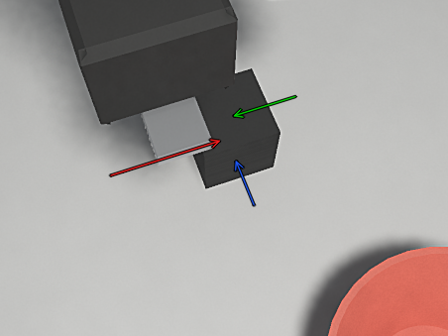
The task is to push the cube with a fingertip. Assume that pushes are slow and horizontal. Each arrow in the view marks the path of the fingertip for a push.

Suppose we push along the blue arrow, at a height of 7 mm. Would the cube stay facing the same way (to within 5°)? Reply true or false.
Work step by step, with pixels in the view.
The push goes from [254, 205] to [236, 161].
In the view, it goes mostly up.
The center of mass is at [228, 130]. Projected to the push's height, it's at [227, 142].
The push's line passes through the center of mass.
Pushing up, through the center of mass, slides it with almost no turn.
Answer: true
